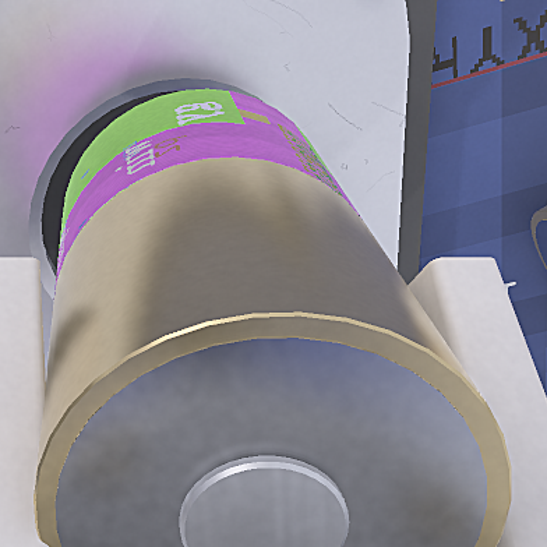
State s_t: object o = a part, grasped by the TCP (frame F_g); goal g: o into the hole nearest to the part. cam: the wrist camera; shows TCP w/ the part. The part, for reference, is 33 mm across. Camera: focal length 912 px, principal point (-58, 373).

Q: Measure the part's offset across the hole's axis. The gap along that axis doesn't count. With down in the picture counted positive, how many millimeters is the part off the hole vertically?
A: -4 mm
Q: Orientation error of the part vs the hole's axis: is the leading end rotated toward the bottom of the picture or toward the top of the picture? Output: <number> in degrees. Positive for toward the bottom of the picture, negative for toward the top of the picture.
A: -1
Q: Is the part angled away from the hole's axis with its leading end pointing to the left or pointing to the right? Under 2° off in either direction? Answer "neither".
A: right
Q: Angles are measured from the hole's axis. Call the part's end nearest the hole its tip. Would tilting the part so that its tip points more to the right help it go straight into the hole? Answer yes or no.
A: no
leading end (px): (191, 218)
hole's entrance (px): (168, 222)
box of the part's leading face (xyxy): [63, 88, 325, 330]
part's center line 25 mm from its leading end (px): (210, 302)
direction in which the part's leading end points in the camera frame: [0.15, -0.50, 0.85]
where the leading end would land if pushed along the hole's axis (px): (176, 196)
